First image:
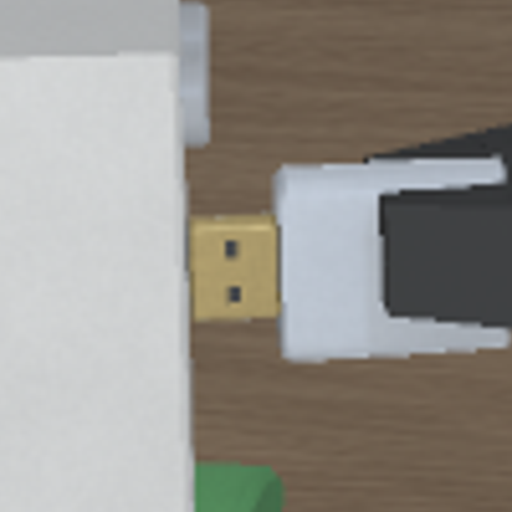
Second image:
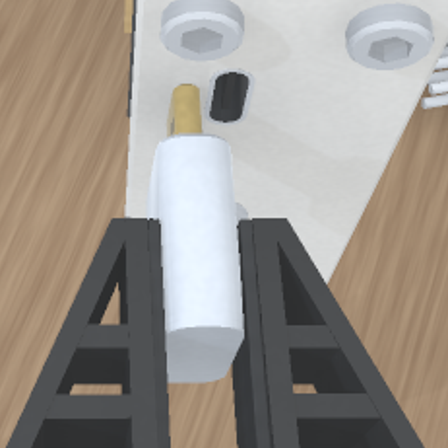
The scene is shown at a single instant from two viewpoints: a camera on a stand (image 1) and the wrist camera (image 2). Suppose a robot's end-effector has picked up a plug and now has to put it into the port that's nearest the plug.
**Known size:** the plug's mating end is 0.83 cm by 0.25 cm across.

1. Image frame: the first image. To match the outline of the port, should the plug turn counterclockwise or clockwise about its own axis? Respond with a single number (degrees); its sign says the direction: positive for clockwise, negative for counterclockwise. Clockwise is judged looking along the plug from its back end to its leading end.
-2.4
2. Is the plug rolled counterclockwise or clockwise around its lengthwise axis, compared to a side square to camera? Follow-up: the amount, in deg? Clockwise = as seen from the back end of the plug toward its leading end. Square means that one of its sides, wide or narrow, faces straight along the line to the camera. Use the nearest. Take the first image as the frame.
counterclockwise, 16.0°
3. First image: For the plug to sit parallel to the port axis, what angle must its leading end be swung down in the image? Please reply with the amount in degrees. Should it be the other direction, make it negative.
-1.6
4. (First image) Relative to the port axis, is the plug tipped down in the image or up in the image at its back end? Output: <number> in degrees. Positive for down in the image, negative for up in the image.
-1.6
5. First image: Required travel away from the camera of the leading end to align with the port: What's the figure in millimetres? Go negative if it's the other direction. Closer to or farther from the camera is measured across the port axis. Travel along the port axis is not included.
4
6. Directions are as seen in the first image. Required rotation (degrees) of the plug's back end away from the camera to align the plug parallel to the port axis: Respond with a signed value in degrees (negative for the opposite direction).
-4.2
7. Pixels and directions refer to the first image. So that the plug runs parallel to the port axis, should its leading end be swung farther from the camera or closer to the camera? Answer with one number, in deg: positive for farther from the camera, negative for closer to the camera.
4.2
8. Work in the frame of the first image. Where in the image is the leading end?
(188, 270)
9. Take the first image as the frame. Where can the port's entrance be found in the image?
(185, 236)
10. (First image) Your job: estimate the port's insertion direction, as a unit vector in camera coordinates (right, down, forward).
[-1.00, 0.03, -0.03]
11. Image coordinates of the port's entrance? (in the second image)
(228, 98)
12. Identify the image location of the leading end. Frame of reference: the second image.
(182, 105)
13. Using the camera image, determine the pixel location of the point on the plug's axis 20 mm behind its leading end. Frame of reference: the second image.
(193, 304)
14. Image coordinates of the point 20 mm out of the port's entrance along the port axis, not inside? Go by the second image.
(226, 299)
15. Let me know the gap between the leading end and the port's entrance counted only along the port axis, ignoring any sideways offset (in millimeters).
0 mm
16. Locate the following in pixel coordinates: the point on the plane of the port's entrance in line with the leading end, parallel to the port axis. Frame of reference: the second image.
(182, 103)
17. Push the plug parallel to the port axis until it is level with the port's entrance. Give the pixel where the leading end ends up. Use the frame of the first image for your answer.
(185, 270)
